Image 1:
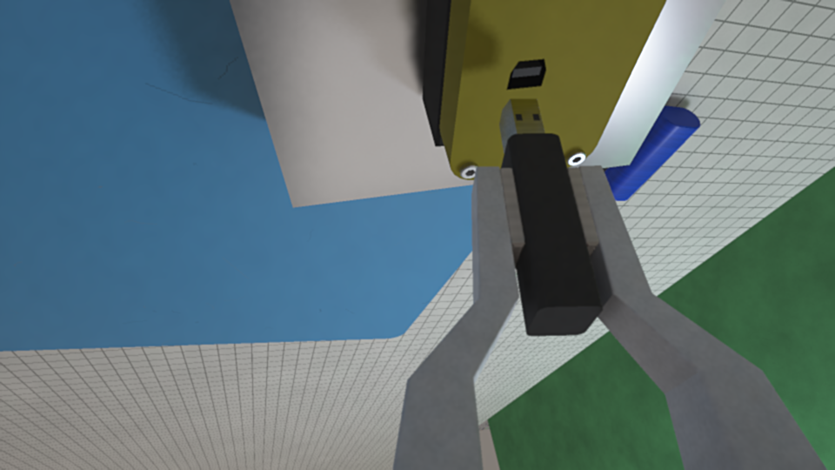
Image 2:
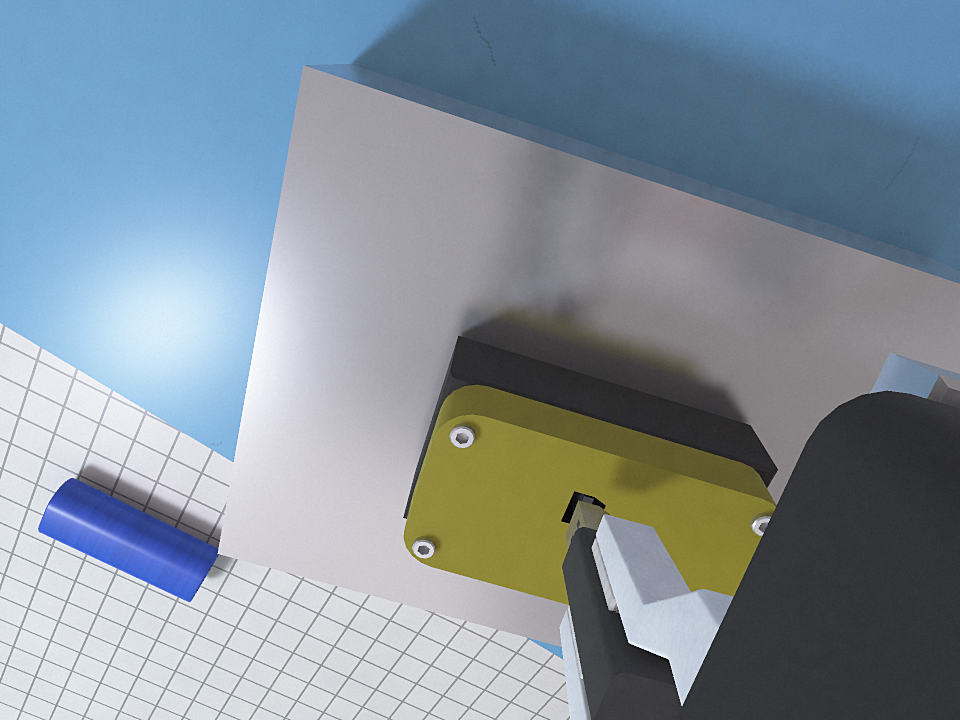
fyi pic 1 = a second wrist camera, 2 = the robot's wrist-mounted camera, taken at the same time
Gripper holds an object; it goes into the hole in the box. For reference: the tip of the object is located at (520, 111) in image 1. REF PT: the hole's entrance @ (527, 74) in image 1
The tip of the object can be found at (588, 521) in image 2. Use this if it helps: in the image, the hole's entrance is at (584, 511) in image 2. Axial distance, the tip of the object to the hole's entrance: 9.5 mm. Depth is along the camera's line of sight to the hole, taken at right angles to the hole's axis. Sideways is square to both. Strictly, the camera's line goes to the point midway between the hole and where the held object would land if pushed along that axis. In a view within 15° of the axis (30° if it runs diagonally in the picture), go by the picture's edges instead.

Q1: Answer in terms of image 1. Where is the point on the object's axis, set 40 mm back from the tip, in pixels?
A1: (553, 275)
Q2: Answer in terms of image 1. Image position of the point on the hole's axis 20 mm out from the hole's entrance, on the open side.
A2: (557, 139)
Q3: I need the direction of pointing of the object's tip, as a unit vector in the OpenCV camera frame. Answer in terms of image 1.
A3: [-0.03, -0.84, 0.55]
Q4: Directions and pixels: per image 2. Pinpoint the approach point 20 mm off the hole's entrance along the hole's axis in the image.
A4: (593, 576)
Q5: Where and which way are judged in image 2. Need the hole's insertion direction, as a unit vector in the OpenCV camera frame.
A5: [0.05, -0.42, 0.91]
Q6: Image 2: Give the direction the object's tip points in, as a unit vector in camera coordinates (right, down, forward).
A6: [0.00, -0.28, 0.96]
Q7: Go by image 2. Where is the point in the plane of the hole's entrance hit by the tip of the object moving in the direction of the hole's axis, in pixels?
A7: (584, 493)
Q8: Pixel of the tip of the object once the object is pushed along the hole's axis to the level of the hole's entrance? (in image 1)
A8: (507, 81)
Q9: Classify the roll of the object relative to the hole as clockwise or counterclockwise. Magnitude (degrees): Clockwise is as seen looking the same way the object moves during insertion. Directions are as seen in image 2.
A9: Counterclockwise, 1°
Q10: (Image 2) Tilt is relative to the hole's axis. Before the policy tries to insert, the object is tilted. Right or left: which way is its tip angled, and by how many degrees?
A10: Left, 4 degrees
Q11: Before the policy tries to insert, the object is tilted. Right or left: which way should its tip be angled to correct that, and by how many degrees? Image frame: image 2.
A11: Right, 4 degrees
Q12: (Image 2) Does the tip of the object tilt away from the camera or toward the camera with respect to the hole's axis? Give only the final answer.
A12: Away
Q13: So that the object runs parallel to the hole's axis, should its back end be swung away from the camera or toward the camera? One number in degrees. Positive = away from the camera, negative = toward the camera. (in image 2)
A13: 8
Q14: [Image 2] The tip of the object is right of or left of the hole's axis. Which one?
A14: Right
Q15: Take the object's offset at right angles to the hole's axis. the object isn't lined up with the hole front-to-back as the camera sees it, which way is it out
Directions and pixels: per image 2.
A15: forward, toward the camera
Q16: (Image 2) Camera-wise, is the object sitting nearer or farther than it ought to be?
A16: nearer
